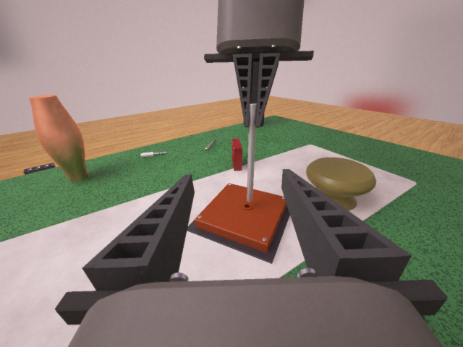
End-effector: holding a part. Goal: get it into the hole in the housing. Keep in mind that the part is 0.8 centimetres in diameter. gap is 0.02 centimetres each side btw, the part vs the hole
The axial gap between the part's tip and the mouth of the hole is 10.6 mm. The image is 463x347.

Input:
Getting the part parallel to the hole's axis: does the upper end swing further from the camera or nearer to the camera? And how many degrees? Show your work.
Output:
If it were straight, the part would be seen about 53° from end-on
It's seen about 56° from end-on
Its upper end leans 56 - 53 = 3° further from the camera, so its bottom points nearer to the camera
=> Nearer, 3°

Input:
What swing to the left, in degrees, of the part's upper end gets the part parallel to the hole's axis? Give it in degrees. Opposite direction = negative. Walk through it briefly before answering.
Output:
Bottom at (249, 200)
50 mm back along its center line: (250, 166)
If it were straight, that would be at (250, 167)
The difference has a component of 0.3 px to the right
At about 0.82 px/mm, that's 0.3 / 0.82 = 0.4 mm
Its upper end leans asin(0.4 / 50) = 0° that way
=> 0
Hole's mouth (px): (247, 205)
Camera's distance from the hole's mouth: 28.6 cm
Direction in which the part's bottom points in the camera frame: [0.02, 0.89, 0.46]
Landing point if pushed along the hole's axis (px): (249, 206)
